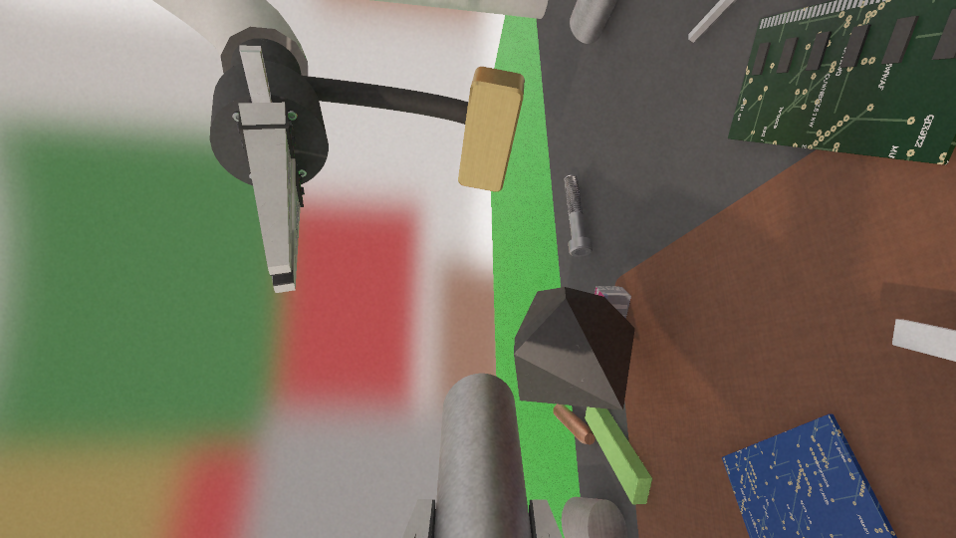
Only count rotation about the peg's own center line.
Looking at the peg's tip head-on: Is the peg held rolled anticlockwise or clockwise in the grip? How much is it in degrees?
anticlockwise, 6.2°

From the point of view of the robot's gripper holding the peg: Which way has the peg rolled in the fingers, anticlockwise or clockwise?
clockwise
